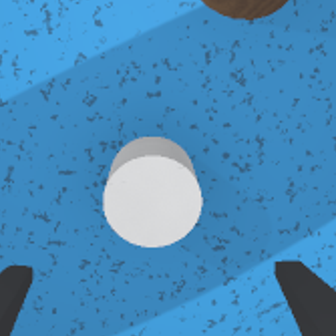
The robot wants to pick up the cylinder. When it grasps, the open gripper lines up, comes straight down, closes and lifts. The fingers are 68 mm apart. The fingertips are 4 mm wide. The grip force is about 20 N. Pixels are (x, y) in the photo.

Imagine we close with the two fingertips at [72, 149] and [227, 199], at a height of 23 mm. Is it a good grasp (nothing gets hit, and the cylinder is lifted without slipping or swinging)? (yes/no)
yes
